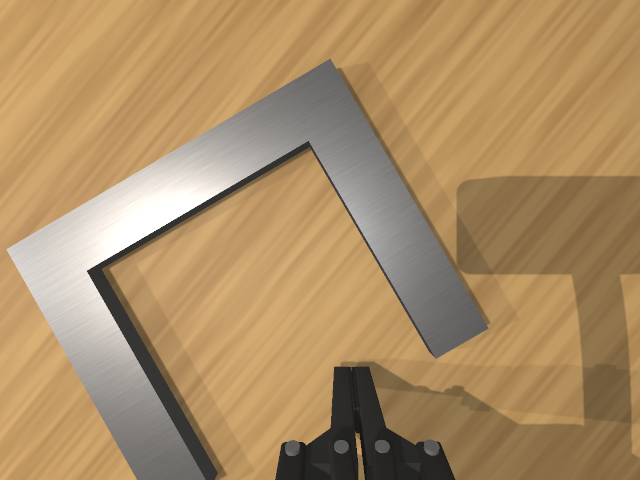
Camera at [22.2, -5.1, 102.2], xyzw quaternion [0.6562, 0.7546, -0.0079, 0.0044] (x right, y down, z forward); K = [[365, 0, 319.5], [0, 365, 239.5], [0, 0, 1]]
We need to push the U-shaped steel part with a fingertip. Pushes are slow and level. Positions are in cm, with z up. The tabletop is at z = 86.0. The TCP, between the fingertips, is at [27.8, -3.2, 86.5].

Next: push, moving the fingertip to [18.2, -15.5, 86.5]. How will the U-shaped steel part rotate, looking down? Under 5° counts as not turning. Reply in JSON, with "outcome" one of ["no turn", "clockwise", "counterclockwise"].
{"outcome": "no turn"}
